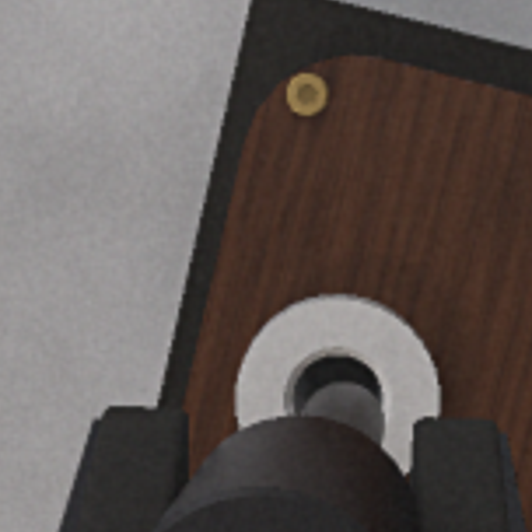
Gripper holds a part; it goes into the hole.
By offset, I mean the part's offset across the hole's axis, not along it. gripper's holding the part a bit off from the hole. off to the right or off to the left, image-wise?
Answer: to the right

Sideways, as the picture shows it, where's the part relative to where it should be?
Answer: Too far right

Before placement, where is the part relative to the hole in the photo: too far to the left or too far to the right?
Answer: It's too far to the right.

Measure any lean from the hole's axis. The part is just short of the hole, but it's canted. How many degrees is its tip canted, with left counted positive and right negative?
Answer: -3°

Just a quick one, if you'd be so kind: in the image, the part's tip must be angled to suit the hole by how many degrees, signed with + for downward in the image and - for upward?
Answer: -2°
